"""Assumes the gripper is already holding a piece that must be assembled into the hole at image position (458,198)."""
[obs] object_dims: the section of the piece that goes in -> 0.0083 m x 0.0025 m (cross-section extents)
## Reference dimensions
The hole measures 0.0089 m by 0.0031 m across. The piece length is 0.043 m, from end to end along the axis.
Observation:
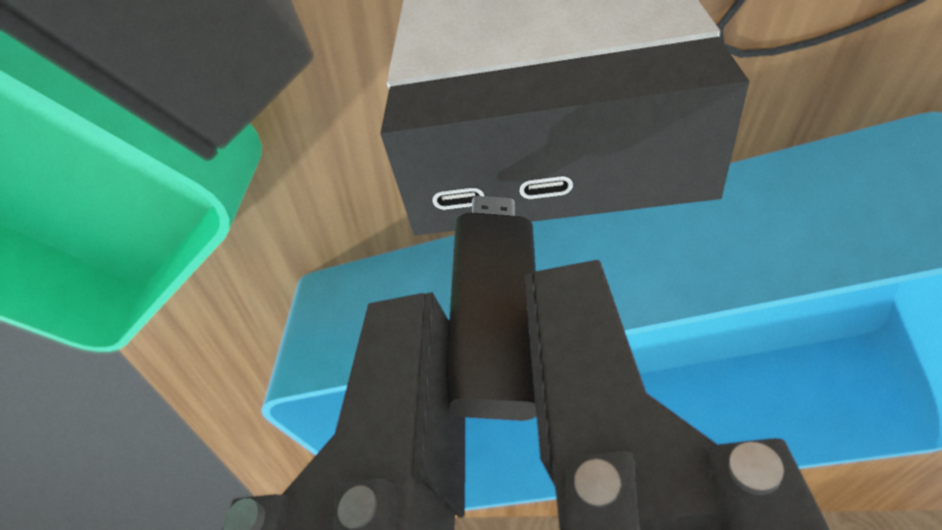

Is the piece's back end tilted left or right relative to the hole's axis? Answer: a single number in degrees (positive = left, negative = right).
2
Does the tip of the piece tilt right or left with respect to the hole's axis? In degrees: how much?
2° right
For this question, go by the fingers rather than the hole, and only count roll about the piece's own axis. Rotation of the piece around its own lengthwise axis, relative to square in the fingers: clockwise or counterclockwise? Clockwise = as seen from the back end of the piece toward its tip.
Clockwise
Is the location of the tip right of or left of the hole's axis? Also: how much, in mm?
6.9 mm right
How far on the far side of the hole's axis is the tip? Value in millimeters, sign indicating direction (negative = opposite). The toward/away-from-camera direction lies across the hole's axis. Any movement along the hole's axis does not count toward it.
-1.7
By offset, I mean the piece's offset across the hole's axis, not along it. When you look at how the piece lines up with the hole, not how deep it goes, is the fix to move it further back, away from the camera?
Yes
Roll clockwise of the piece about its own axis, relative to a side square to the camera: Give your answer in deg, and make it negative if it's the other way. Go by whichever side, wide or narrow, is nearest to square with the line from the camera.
7
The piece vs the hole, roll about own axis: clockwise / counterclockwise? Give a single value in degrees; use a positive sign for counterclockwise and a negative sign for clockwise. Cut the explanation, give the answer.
-14
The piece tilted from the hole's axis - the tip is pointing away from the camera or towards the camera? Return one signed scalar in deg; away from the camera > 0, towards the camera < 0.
-3
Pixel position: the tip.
[493, 200]
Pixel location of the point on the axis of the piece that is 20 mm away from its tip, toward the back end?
[493, 281]
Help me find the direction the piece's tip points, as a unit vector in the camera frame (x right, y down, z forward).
[0.03, -0.77, 0.64]
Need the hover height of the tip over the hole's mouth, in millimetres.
2.8
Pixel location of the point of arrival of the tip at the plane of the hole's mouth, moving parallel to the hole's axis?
[493, 191]
